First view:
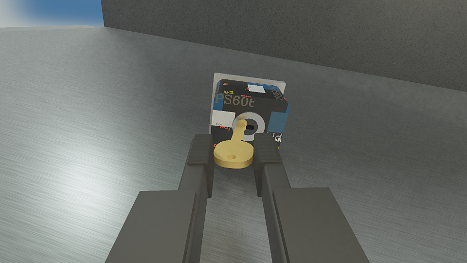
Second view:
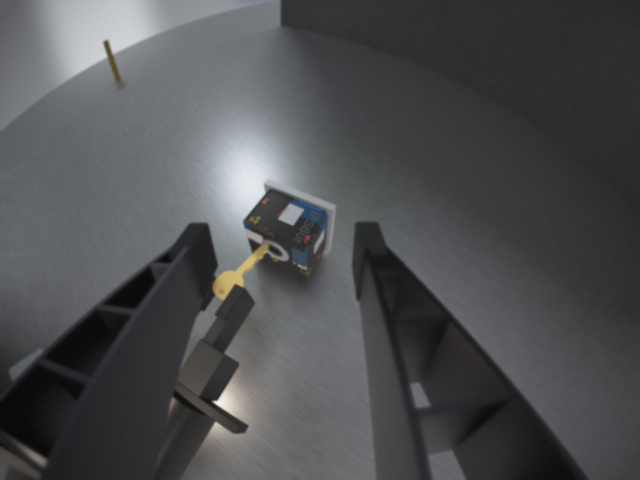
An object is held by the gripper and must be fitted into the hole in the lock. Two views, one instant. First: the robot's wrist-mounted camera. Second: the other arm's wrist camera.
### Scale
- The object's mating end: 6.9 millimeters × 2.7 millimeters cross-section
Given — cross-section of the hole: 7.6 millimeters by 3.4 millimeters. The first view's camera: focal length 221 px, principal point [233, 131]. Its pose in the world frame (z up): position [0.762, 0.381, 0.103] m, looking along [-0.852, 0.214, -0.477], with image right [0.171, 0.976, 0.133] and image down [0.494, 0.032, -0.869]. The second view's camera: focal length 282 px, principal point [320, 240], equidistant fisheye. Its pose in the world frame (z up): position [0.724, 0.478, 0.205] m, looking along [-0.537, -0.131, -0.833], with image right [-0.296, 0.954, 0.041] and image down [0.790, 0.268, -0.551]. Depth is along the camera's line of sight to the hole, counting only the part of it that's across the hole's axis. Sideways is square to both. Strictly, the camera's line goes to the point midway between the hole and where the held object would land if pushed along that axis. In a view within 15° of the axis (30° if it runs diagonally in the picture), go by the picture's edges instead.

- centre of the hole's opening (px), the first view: [248, 127]
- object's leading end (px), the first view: [243, 121]
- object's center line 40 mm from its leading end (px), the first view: [233, 154]
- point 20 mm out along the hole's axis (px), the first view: [251, 142]
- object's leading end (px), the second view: [267, 246]
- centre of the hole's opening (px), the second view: [274, 250]
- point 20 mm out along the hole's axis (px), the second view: [259, 272]
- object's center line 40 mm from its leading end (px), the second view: [228, 287]
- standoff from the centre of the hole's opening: 1.2 mm
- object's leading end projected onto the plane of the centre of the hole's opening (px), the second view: [268, 244]
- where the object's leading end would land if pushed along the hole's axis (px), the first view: [243, 120]

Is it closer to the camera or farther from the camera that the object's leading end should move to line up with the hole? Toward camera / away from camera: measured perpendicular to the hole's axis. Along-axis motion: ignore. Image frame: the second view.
farther

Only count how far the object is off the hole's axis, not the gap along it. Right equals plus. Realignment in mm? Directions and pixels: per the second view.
6.0 mm

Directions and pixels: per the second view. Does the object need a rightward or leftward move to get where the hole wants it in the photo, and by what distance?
Rightward, 6.0 mm

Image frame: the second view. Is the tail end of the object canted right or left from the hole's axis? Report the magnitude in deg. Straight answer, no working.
left, 9°

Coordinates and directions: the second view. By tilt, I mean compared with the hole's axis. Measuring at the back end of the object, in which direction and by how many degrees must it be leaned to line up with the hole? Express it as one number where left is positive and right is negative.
-9°
